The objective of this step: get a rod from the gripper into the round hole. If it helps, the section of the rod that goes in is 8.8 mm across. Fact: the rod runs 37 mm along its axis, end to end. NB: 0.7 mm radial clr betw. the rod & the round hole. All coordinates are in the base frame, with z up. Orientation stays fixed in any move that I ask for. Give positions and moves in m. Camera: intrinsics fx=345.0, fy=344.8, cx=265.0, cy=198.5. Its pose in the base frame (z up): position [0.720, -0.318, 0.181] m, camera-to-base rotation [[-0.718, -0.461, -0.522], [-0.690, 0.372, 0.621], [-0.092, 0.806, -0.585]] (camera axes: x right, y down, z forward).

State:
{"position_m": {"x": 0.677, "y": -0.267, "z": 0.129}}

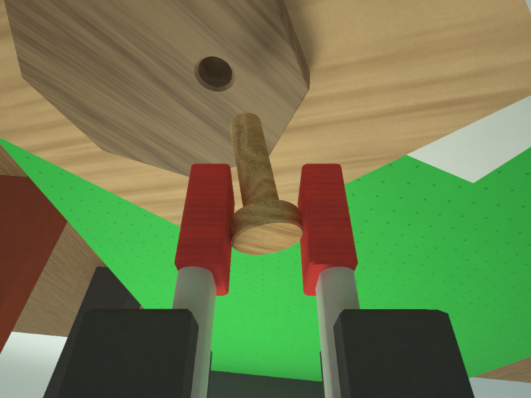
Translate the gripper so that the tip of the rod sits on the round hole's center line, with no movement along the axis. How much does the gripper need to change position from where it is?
{"x": 0.011, "y": 0.003, "z": 0.000}
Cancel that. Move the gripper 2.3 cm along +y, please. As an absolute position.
{"x": 0.677, "y": -0.244, "z": 0.129}
